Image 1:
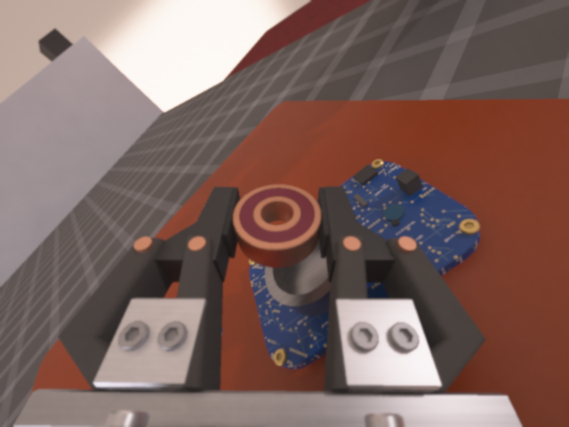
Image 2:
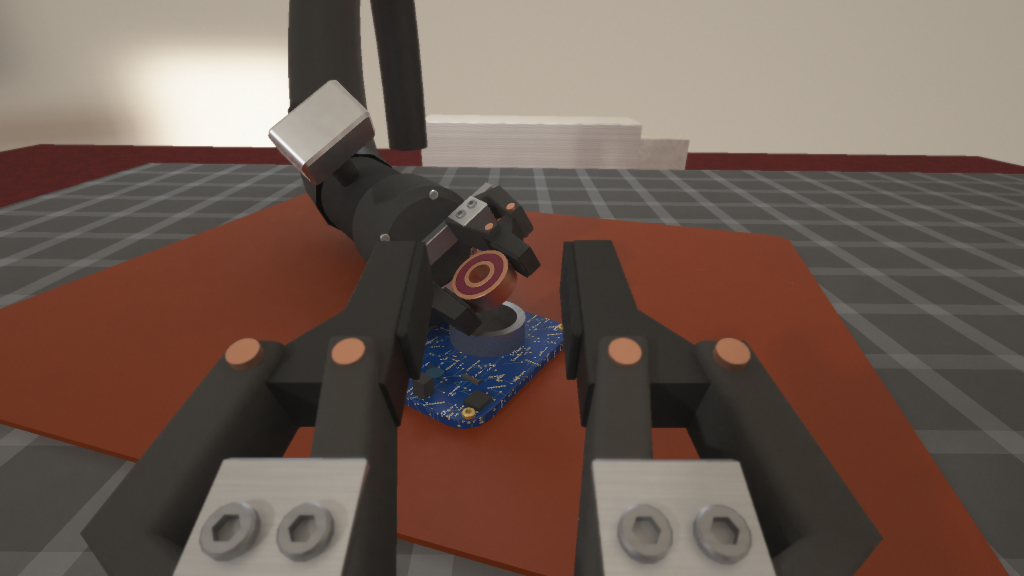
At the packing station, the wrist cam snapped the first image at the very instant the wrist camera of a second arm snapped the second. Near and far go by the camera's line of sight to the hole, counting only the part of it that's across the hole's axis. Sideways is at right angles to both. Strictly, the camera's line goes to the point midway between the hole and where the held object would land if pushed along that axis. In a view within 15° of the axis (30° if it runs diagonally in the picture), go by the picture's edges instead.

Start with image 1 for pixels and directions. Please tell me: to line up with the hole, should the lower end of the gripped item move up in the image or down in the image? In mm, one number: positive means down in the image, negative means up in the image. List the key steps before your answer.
Leading end at (278, 232), hole at (302, 258)
Gap along the axis ≈ 16.8 mm
Pushed straight in, it lands at (302, 253)
Its miss has a component of 3.3 px up in the image
Scale that way ≈ 2.5 px/mm
Offset = 3.3 / 2.5 = 1.3 mm
Answer: 1.3
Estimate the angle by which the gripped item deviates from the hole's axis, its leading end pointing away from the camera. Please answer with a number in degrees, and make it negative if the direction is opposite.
21
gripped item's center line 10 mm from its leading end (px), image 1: (277, 213)
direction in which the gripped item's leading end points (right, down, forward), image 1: [0.01, 0.68, 0.73]
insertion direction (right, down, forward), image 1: [0.55, 0.56, 0.62]
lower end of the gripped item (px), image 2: (489, 287)
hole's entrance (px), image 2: (487, 316)
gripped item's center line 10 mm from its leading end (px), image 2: (479, 274)
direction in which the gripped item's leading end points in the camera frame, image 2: [0.42, 0.60, 0.68]
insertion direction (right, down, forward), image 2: [-0.01, 0.89, 0.45]
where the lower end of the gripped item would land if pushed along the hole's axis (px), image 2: (489, 318)
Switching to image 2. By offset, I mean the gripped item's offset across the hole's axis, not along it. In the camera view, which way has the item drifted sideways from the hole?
To the right
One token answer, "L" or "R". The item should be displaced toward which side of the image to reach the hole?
L
